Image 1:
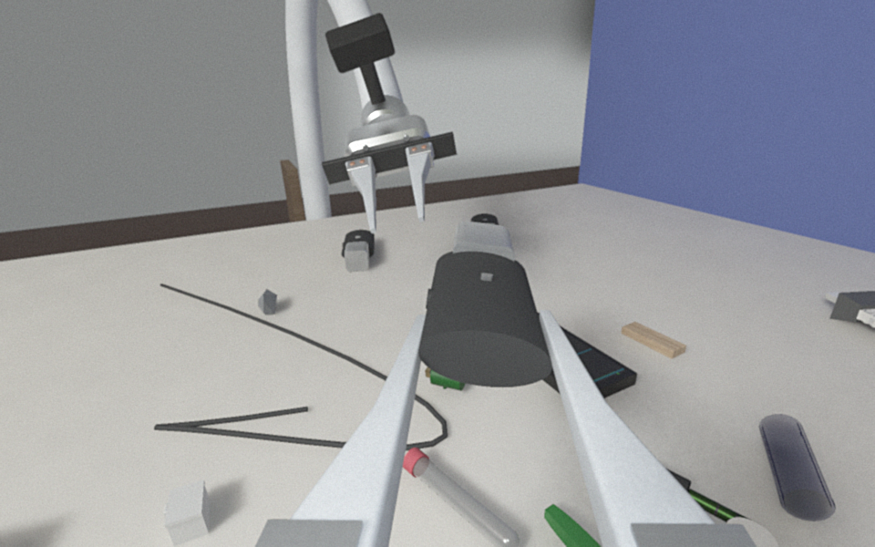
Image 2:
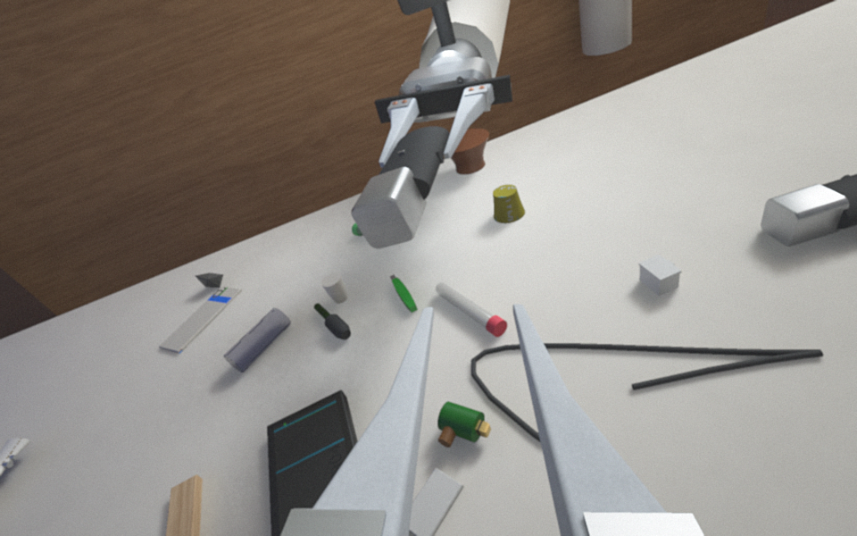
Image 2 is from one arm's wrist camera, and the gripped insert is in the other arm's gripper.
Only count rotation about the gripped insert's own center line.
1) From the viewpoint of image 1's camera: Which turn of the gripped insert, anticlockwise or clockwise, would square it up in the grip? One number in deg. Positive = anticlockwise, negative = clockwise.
11
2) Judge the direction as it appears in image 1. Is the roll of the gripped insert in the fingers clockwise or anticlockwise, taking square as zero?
Clockwise
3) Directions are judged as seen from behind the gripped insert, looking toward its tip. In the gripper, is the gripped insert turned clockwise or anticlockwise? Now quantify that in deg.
Clockwise, 11°
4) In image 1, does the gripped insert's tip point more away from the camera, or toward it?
Away
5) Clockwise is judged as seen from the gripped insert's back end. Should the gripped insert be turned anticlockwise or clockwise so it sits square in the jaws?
Anticlockwise
